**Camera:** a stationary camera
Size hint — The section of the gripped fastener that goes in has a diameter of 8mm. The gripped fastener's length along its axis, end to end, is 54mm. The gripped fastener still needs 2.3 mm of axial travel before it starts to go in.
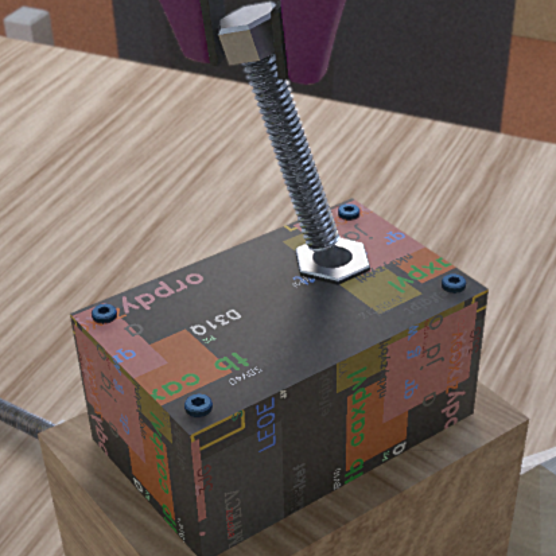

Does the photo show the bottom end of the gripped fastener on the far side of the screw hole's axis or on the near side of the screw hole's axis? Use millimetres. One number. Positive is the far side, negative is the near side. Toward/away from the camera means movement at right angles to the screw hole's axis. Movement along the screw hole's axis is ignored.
1.8
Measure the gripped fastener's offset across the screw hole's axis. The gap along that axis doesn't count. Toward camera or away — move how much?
1.8 mm toward the camera.
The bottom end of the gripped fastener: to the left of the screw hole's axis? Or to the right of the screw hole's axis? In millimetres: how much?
Left, 2.0 mm
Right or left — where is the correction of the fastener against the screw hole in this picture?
Right
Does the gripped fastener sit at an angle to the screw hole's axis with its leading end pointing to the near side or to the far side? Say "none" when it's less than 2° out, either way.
Near side
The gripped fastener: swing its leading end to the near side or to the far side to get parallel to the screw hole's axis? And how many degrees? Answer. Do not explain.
Far side, 5°
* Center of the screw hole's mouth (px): (332, 256)
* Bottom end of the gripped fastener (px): (323, 243)
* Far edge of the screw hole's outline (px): (332, 244)
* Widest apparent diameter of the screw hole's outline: 42 px
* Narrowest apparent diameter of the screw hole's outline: 23 px
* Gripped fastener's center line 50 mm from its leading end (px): (251, 32)
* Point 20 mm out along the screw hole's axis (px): (333, 178)
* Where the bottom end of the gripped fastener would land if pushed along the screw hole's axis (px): (323, 251)
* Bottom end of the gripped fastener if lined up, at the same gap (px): (332, 247)
